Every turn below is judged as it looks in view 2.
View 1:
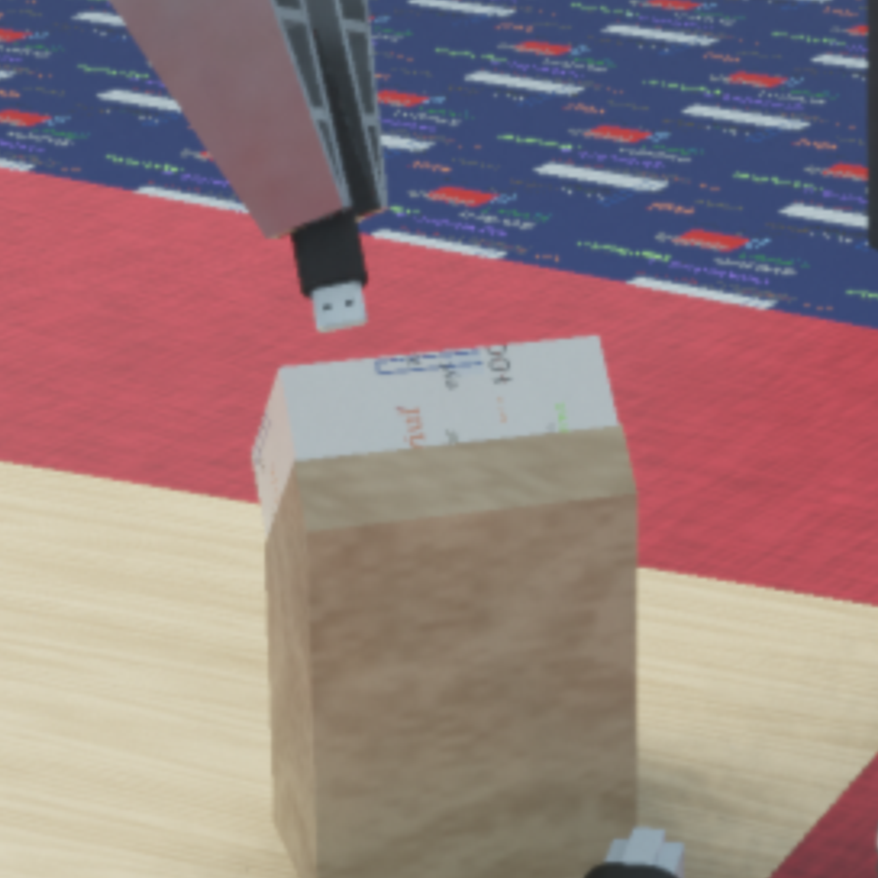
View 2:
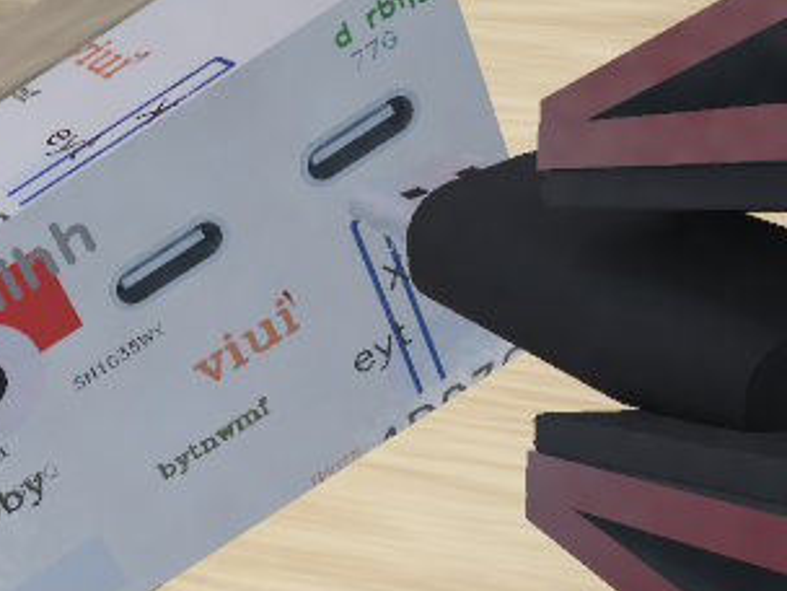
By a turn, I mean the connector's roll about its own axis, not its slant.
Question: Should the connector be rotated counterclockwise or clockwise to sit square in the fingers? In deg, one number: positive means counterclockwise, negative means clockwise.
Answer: -22

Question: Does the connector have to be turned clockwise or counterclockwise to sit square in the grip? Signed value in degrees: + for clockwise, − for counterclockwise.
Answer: +22
